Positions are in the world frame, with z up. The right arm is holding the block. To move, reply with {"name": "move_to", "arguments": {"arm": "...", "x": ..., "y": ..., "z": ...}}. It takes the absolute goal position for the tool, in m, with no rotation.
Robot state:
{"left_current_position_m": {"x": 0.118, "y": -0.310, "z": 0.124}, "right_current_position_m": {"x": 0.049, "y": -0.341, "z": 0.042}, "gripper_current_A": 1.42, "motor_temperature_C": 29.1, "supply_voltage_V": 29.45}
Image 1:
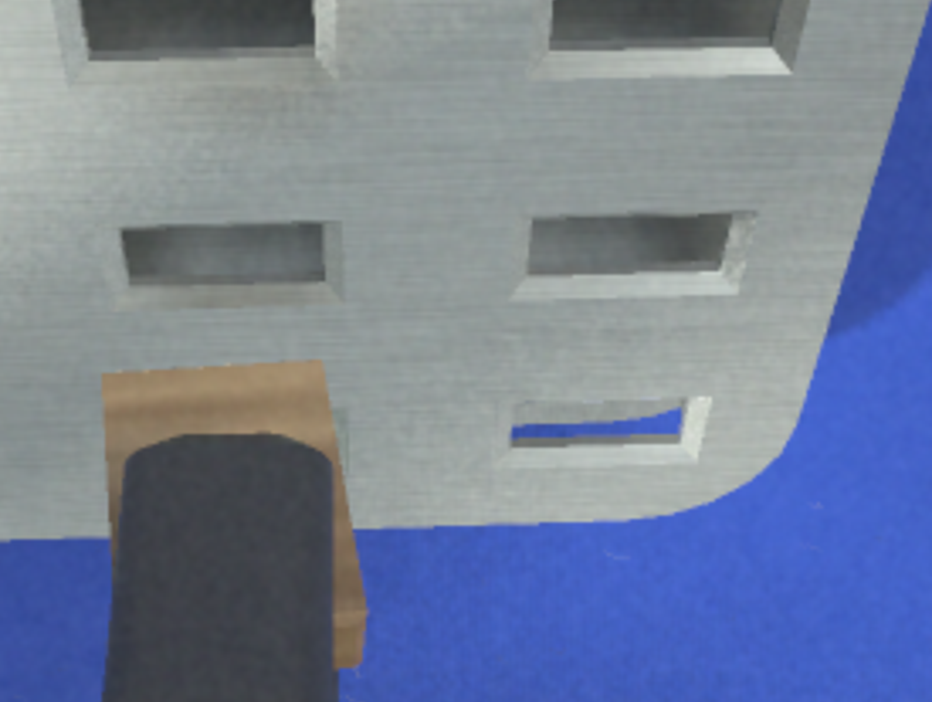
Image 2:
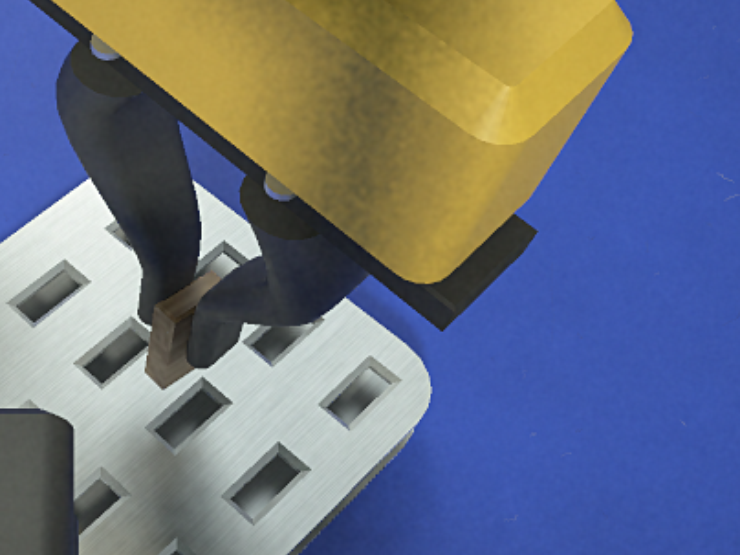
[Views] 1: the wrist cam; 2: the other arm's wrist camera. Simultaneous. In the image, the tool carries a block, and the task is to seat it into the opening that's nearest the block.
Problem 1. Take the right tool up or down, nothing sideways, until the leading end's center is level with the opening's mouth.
{"name": "move_to", "arguments": {"arm": "right", "x": 0.049, "y": -0.341, "z": 0.025}}
